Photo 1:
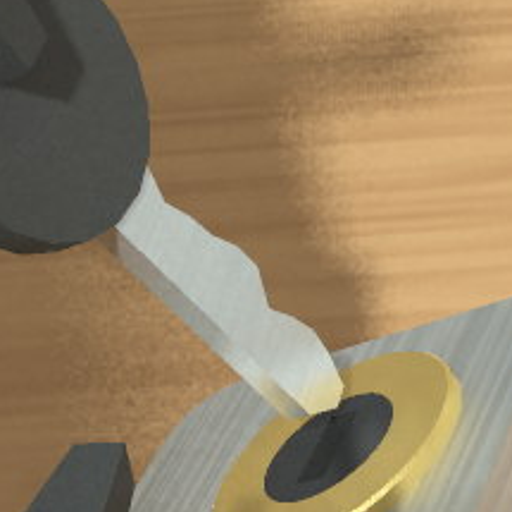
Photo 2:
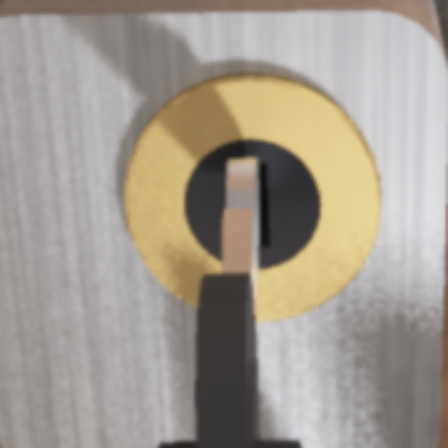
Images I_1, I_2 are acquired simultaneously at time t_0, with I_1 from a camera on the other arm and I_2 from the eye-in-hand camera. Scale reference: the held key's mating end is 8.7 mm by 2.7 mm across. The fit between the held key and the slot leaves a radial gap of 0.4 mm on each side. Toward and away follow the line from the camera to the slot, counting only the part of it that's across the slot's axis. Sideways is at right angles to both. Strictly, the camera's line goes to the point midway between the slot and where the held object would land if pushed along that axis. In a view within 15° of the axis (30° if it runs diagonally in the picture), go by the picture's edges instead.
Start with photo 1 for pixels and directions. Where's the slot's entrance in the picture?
[328, 446]
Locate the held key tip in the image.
[329, 399]
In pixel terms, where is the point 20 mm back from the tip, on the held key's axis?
[195, 267]
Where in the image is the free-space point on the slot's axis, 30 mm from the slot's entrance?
[133, 199]
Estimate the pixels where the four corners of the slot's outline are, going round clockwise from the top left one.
[332, 417], [359, 409], [323, 477], [296, 484]
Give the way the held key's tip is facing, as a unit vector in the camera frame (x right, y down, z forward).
[0.53, 0.57, 0.63]
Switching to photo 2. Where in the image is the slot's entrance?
[252, 205]
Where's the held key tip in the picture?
[244, 169]
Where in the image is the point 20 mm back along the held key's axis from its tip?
[239, 279]
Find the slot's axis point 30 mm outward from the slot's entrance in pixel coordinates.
[232, 324]
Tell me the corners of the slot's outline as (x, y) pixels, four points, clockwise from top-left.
[234, 163], [267, 162], [270, 247], [238, 247]
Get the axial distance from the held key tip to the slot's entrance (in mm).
2.1
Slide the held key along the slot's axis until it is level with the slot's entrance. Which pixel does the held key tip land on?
[245, 163]
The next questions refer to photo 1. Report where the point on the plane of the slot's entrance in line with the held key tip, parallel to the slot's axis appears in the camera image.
[341, 415]
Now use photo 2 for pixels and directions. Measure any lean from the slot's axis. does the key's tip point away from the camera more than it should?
no
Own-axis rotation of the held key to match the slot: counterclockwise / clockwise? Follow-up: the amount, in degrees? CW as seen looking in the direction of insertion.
0 degrees
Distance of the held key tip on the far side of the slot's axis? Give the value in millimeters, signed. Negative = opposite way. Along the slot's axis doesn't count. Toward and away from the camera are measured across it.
-4.5
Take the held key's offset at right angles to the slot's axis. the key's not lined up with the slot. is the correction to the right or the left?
to the right
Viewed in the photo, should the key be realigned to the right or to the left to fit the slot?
Right
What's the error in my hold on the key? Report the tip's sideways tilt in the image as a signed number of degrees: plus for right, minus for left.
-4°
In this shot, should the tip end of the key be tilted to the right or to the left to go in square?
It should be tilted to the right.
